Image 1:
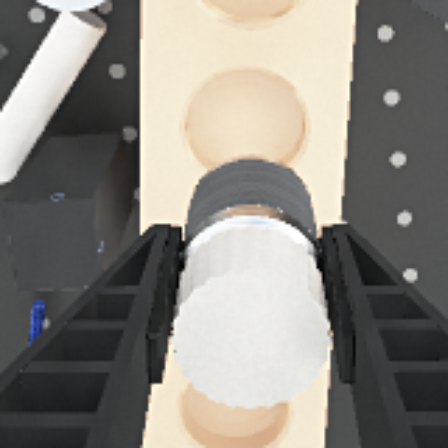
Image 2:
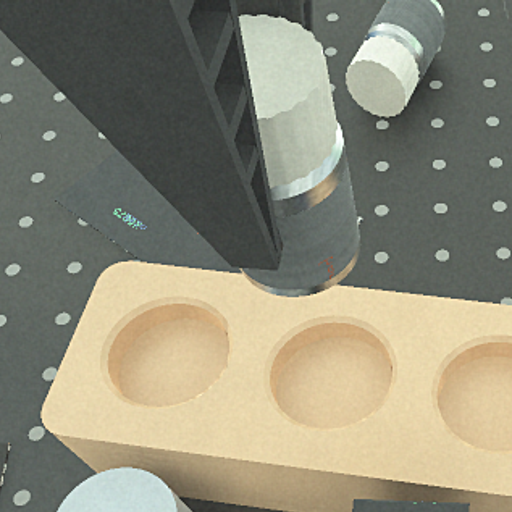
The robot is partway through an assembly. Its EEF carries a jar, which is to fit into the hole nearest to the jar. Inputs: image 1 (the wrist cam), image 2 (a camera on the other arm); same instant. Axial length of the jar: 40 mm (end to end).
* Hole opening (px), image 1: (245, 128)
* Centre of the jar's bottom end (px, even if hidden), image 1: (250, 207)
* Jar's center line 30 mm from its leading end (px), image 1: (250, 299)
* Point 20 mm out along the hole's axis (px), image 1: (244, 160)
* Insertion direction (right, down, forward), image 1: [0.00, -0.24, 0.97]
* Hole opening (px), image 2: (330, 371)
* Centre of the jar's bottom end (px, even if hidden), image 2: (300, 253)
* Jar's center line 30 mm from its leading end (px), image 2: (263, 123)
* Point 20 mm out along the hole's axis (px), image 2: (315, 323)
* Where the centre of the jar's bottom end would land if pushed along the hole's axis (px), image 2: (334, 366)
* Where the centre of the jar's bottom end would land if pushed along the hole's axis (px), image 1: (250, 131)
